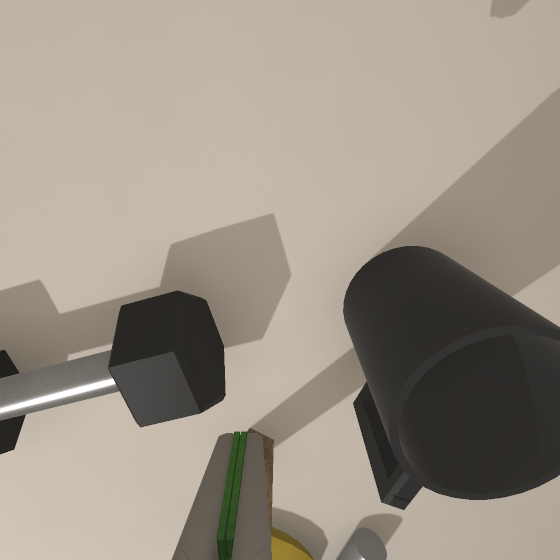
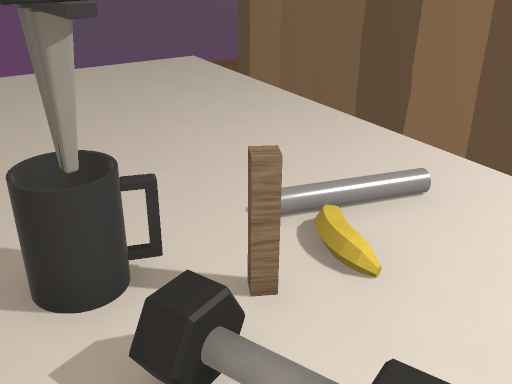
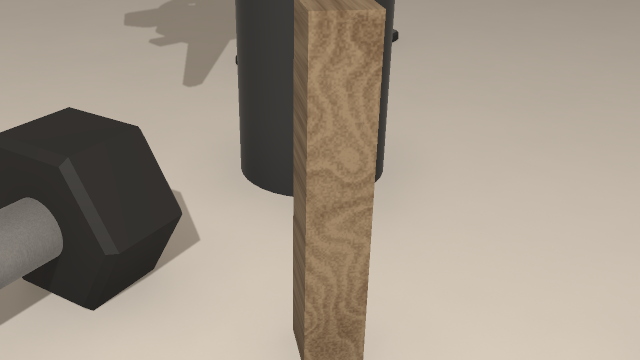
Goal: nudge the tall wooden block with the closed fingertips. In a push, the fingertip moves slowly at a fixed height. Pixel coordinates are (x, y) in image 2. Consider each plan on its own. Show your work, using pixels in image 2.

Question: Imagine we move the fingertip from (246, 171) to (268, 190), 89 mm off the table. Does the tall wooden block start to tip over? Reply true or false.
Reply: Center of mass: (263, 223)
The push is 89 mm up, and the edge of the base is 12 mm past the center of mass.
Tipping takes table friction over about 0.1, and most tables have more.
Answer: true

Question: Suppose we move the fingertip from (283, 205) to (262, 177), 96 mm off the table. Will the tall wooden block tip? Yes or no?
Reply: Center of mass: (263, 223)
The push is 96 mm up, and the edge of the base is 11 mm past the center of mass.
Tipping takes table friction over about 0.1, and most tables have more.
Answer: Yes
